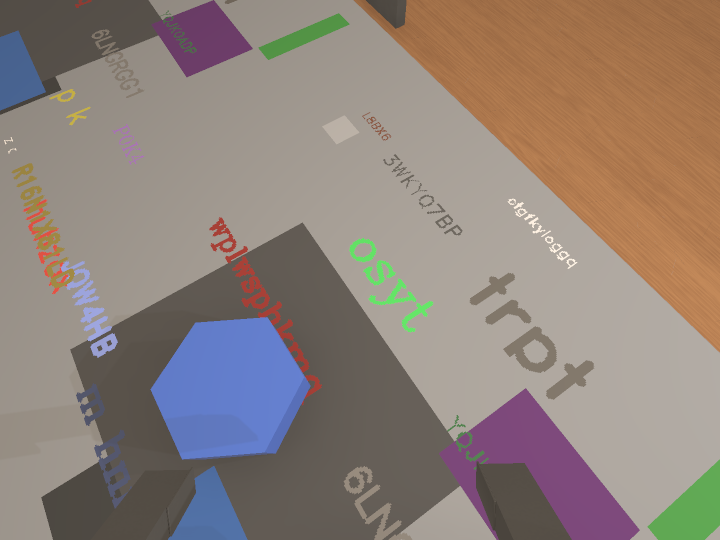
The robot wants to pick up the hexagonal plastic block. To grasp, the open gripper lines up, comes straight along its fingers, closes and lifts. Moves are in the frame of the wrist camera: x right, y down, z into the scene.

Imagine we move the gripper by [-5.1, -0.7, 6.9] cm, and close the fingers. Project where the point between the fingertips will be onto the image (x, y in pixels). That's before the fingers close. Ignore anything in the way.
[237, 389]

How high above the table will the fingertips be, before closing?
0.8 cm

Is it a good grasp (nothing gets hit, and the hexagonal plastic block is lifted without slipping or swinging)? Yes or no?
Yes
